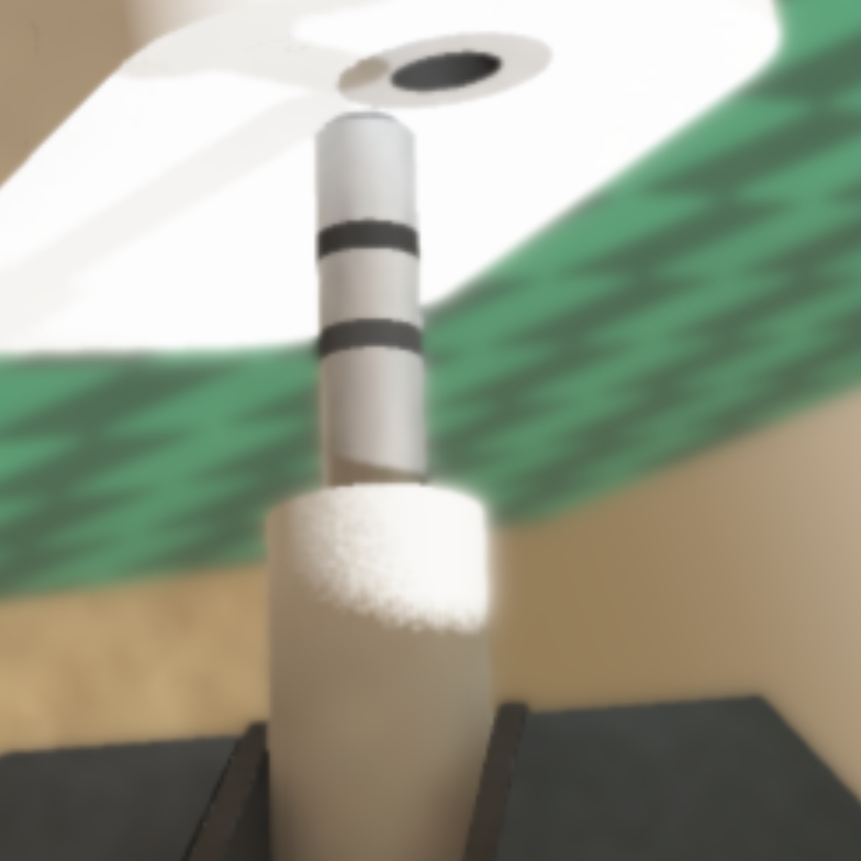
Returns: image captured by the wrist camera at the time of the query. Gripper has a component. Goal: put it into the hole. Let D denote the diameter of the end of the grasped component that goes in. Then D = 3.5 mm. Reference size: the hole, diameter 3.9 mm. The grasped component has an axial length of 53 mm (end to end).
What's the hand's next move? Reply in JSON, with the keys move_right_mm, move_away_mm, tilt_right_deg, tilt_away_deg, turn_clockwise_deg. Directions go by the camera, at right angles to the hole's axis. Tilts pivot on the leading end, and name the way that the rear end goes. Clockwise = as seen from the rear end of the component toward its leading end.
{"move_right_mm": 3.0, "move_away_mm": 0.7, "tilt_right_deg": 7, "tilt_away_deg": 6, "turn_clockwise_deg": 0}
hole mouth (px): x=446, y=70
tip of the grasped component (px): x=364, y=124
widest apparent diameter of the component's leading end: 72 px
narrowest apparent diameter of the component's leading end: 29 px
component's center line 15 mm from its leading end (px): x=376, y=546
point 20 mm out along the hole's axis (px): x=544, y=634
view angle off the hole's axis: 71°
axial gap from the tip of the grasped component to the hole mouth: 1.7 mm
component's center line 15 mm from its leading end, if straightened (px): x=435, y=550
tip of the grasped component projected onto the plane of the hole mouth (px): x=356, y=77
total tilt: 9°
